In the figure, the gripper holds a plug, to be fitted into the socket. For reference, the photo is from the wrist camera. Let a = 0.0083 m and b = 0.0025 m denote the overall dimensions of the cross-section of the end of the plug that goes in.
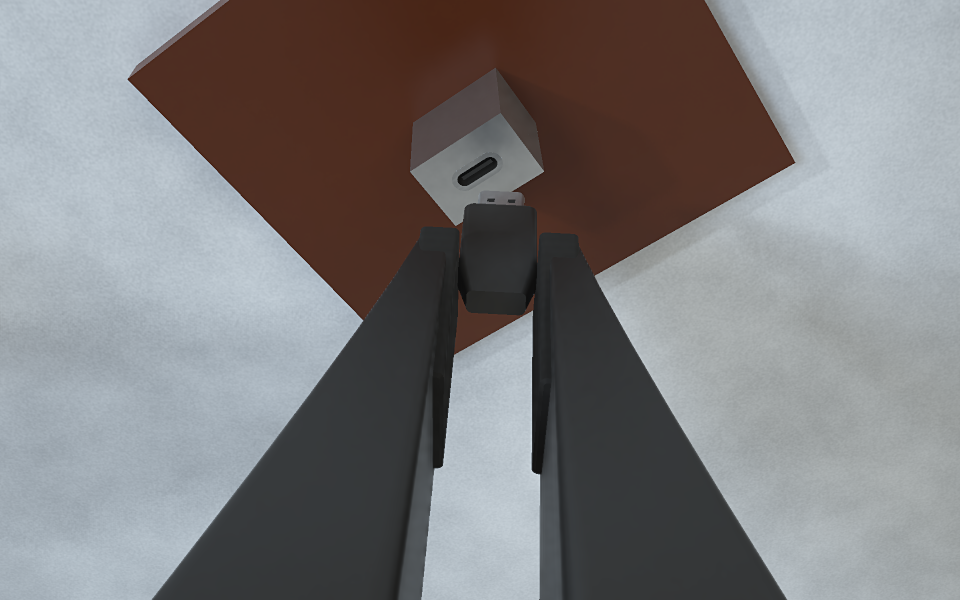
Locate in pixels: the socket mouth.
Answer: (477, 171)
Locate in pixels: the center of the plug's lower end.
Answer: (501, 196)
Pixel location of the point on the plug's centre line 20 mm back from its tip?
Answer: (498, 262)
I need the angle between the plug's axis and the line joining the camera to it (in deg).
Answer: 33
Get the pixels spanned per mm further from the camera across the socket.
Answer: 4.7
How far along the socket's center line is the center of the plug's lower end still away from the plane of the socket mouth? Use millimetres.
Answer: 8 mm
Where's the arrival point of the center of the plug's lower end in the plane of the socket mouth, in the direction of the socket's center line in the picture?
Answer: (499, 175)
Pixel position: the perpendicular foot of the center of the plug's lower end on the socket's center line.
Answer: (478, 192)
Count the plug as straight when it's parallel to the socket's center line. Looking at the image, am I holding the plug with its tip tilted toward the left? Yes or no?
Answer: No
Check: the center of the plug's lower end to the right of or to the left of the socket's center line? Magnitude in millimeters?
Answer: 4 mm right
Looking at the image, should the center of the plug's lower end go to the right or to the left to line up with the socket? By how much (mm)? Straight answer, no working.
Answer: 4 mm left
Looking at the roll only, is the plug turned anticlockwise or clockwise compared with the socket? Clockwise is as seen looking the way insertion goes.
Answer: clockwise
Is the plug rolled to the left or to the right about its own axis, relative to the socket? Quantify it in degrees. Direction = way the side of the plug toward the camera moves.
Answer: 36° right
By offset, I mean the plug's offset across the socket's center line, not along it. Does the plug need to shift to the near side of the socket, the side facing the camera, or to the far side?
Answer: near
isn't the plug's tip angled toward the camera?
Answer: yes
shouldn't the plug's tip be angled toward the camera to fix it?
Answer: no
